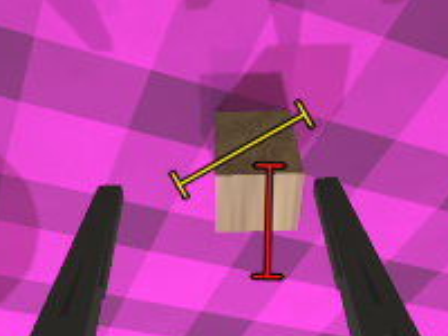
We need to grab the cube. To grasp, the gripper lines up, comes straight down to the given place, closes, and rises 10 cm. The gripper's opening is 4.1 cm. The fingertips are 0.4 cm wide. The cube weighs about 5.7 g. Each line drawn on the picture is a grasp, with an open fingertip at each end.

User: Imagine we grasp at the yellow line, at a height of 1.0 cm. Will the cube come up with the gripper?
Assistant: No.
